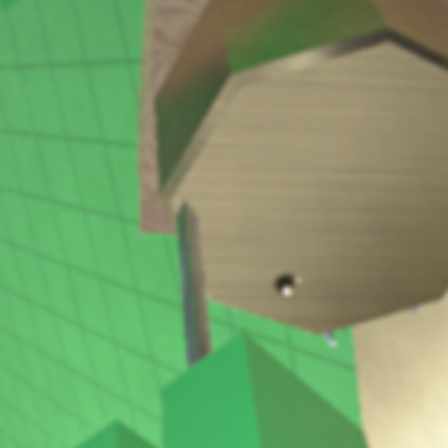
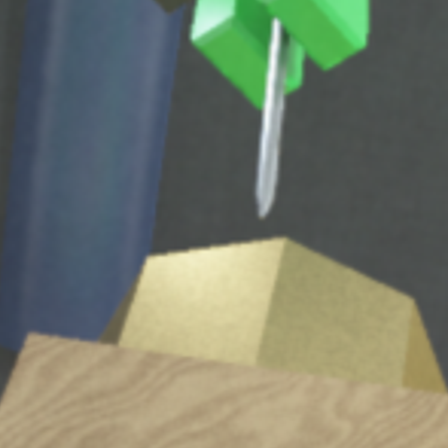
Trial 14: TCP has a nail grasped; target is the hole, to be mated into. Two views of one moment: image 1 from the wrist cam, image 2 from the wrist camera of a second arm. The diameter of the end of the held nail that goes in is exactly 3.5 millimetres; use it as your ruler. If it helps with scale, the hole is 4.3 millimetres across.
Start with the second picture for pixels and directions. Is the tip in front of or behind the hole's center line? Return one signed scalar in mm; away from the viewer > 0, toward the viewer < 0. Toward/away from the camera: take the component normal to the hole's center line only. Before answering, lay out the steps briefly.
The second picture: tip at (262, 216), hole at (375, 343)
The first picture: tip at (185, 201), hole at (285, 283)
Let g be the gap along the axis, d the offset away from the second picture's camera, and s the offset to the right in the second picture
s ≈ -25.6 mm
In the second picture it looks 20.1 mm out along the axis: 0.72 g - 0.7 d - 0.05 s = 20.1
In the first picture it looks -13.3 mm across the axis (right is positive): 0.97 d - 0.23 s = -13.3
Solving: g = 6.9 mm, d = -19.8 mm
Answer: -19.8
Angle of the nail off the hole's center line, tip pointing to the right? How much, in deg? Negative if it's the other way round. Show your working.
Tip at (262, 216)
50 mm back along its center line: (279, 59)
If it were straight, that would be at (302, 65)
The difference has a component of 23.7 px to the left
At about 4.82 px/mm, that's 23.7 / 4.82 = 4.9 mm
Its tail end leans asin(4.9 / 50) = 6° that way, so its tip points to the right
Answer: +6
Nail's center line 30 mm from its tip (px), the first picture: (195, 316)
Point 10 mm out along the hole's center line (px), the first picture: (293, 320)
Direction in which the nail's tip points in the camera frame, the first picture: [0.00, -0.48, 0.88]
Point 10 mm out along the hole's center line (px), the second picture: (380, 308)
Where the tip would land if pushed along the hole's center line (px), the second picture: (255, 242)
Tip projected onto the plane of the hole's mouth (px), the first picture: (182, 176)
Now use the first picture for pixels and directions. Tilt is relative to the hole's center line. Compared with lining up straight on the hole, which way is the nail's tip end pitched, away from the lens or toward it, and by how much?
Away from the lens, 6°
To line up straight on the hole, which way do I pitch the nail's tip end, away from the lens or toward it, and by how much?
Toward the lens, 6°
